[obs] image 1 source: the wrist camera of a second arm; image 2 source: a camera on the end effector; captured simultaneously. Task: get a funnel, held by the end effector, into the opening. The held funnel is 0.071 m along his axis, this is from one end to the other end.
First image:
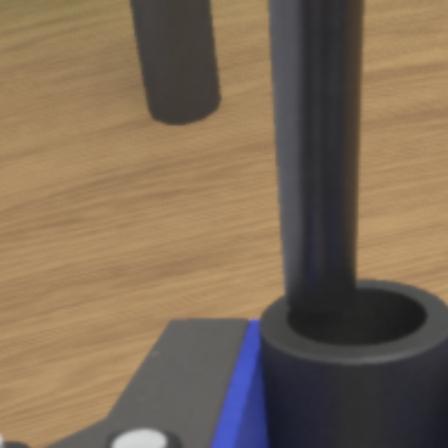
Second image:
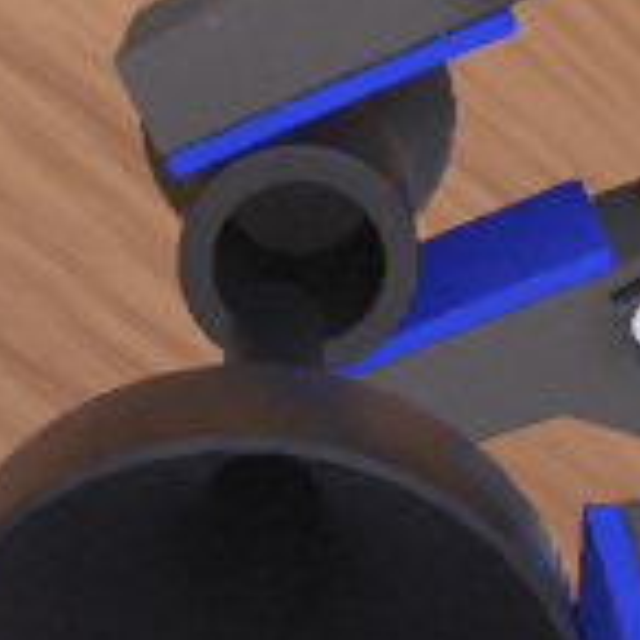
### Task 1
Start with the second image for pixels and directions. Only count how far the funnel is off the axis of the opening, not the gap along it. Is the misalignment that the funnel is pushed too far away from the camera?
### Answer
Yes
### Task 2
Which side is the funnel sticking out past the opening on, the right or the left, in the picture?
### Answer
left
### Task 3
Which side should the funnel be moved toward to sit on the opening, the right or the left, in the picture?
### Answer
right
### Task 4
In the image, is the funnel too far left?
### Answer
Yes
